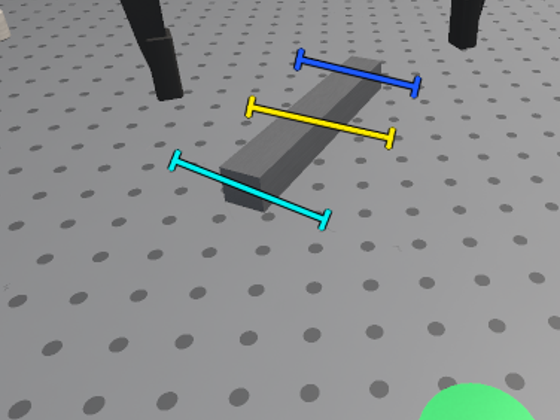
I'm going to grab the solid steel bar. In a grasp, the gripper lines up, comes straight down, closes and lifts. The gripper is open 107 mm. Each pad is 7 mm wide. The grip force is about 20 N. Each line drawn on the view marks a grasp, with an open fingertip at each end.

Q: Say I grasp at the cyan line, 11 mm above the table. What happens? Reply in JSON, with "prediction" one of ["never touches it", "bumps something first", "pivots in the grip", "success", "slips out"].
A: {"prediction": "pivots in the grip"}
